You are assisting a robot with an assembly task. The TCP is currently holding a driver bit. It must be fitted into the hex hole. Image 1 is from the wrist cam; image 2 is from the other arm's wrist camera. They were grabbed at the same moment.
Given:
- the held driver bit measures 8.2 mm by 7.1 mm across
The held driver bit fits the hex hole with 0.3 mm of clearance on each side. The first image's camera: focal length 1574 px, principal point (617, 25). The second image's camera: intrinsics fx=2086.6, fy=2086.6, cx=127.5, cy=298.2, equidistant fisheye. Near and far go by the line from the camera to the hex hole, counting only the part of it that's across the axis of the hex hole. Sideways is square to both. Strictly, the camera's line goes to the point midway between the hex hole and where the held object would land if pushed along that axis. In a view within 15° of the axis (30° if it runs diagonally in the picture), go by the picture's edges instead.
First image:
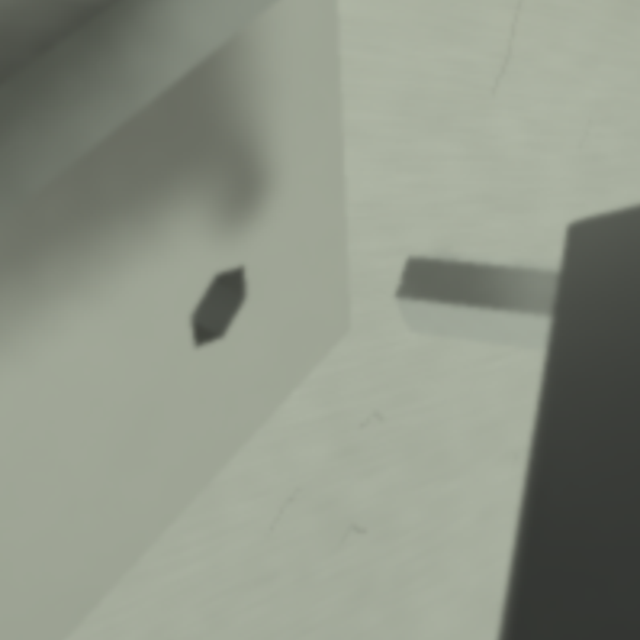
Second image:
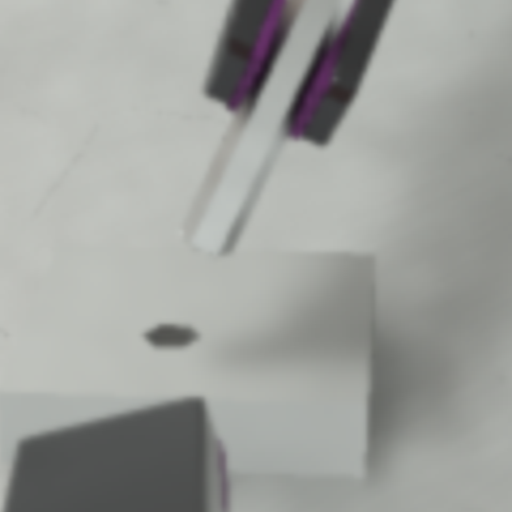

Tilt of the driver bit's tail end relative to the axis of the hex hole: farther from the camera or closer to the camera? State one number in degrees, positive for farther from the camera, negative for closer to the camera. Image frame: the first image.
-20

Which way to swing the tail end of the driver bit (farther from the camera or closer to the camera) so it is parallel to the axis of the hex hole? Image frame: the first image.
farther
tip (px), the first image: (419, 290)
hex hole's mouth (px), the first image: (219, 306)
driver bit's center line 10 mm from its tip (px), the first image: (503, 300)
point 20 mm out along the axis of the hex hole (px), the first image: (389, 393)
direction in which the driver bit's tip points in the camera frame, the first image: [-0.83, 0.01, 0.56]
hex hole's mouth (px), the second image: (171, 336)
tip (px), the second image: (204, 244)
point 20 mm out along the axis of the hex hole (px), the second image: (169, 211)
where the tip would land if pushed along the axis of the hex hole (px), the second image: (206, 359)
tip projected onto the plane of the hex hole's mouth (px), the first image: (265, 216)

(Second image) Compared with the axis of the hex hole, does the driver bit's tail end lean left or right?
right

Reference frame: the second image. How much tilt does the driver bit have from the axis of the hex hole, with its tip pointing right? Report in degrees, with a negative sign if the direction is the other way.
-24
